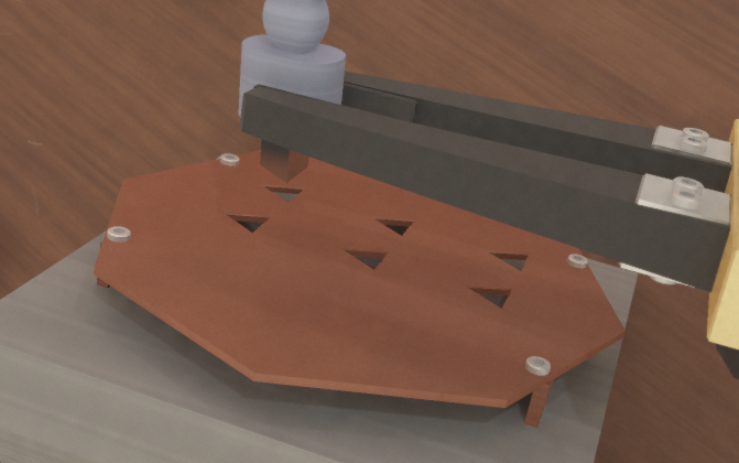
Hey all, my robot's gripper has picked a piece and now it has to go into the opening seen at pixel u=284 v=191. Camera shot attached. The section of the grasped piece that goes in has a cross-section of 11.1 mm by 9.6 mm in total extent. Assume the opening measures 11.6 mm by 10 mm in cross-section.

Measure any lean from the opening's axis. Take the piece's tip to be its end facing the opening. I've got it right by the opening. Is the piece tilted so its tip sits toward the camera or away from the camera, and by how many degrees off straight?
Tip away from the camera, 2°
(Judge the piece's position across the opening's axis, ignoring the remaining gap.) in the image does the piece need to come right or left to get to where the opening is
right
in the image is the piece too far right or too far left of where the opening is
too far left
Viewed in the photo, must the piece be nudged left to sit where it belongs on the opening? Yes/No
No
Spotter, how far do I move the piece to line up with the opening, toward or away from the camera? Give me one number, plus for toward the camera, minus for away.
-46 mm
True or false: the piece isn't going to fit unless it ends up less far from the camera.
False
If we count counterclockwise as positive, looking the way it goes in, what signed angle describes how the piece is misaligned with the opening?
-4°
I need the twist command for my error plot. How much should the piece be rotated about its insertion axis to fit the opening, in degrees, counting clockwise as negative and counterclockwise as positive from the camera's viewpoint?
4°
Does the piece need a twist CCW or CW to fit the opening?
It needs a 4° twist CCW.
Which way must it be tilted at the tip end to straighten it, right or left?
left
